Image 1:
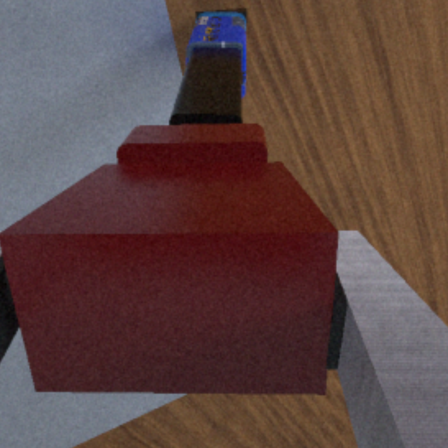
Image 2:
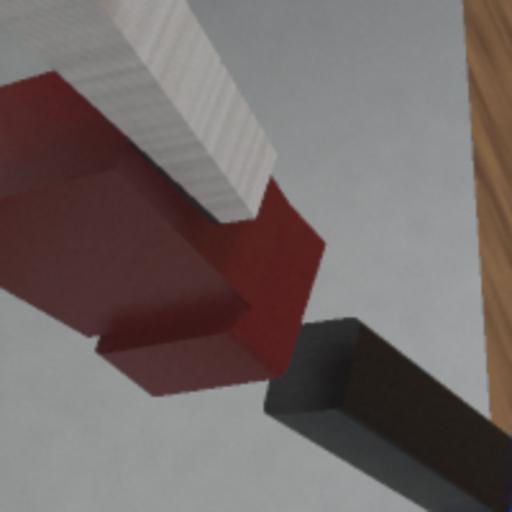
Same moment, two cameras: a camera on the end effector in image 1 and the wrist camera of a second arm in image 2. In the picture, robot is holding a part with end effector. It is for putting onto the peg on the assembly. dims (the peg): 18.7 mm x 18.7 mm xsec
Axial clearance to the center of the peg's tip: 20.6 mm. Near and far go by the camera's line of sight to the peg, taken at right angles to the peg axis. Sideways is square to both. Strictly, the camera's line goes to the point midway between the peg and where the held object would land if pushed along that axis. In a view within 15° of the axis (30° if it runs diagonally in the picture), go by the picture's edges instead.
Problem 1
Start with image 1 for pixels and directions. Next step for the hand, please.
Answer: Tilt the part's tail end 8 degrees away from the camera, pivoting on its leading end. Then push it straight on.
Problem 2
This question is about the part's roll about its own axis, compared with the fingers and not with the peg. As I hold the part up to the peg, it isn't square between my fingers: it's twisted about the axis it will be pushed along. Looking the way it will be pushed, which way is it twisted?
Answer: Counterclockwise
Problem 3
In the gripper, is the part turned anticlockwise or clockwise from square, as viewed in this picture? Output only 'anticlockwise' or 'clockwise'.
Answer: anticlockwise
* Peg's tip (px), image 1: (206, 147)
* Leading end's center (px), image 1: (200, 187)
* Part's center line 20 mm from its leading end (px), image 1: (191, 226)
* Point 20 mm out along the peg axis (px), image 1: (201, 185)
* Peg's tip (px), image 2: (311, 365)
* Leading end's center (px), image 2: (239, 317)
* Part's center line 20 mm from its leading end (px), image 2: (164, 248)
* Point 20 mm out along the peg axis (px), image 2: (242, 319)
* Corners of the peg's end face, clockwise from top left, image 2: (281, 326), (362, 315), (343, 408), (260, 416)
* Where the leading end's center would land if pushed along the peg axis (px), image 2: (310, 366)
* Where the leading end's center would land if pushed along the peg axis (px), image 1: (205, 147)
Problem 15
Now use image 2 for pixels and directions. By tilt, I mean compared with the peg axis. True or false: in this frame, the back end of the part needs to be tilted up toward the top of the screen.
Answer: False
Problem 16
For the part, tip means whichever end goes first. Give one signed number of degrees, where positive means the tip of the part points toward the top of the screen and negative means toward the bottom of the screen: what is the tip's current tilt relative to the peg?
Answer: -7
